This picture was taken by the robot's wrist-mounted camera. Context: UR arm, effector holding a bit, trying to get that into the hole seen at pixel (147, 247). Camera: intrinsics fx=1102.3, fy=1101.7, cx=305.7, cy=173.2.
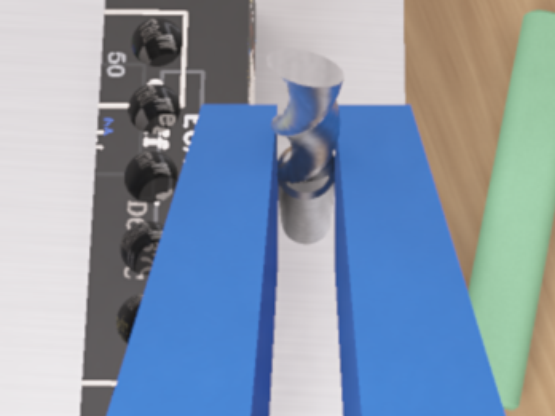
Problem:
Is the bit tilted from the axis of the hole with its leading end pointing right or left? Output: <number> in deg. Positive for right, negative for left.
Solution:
0.1
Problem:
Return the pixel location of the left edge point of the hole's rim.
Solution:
[120, 247]
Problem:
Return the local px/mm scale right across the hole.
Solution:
5.8
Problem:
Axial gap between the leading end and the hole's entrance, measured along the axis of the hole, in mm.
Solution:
Unclear when looking along the axis: roughly 0 to 13 mm. A look from the side would settle it.
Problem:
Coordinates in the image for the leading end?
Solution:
[306, 220]
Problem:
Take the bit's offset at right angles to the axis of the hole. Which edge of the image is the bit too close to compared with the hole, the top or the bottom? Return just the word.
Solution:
top
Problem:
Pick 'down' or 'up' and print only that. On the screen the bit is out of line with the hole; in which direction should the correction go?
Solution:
down
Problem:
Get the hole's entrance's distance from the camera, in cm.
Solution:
19.4 cm
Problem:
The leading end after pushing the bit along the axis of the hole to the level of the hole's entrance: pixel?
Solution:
[306, 232]
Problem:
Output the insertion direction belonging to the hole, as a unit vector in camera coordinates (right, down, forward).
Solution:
[0.00, 0.26, 0.96]
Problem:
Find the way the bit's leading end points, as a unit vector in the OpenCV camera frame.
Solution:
[0.00, 0.26, 0.96]
